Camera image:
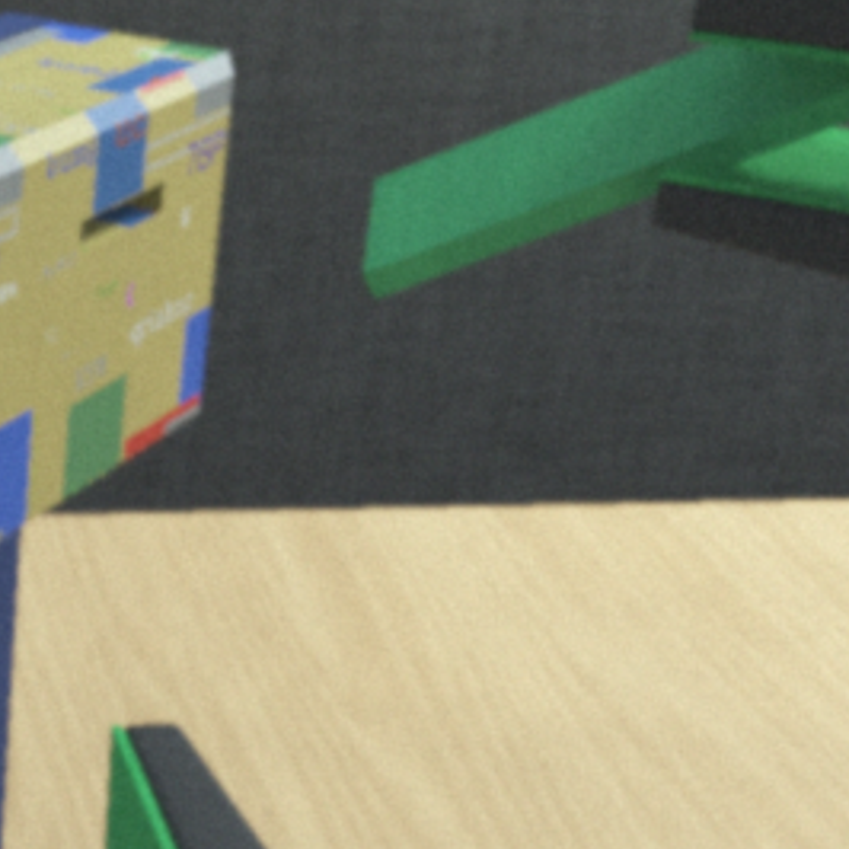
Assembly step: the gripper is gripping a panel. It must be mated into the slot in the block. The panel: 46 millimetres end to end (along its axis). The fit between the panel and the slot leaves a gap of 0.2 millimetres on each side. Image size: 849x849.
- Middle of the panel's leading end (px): (374, 238)
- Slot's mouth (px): (122, 216)
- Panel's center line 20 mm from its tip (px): (581, 158)
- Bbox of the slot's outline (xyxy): [79, 181, 164, 253]
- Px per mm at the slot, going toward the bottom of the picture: 9.9
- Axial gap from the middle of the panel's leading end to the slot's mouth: 29.2 mm
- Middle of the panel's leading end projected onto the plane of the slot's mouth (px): (109, 185)
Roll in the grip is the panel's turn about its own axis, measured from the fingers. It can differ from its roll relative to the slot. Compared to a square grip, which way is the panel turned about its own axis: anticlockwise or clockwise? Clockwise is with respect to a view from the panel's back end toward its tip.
Anticlockwise
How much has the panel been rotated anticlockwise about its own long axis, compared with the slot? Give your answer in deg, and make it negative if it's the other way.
19
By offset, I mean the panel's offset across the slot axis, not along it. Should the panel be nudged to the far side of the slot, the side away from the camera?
Yes
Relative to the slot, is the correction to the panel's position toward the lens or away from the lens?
Away from the lens
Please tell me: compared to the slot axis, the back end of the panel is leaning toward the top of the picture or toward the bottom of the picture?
Up
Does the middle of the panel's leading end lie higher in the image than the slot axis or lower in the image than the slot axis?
Higher
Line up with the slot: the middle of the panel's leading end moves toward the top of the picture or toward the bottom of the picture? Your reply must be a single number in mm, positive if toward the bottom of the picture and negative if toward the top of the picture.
2.8
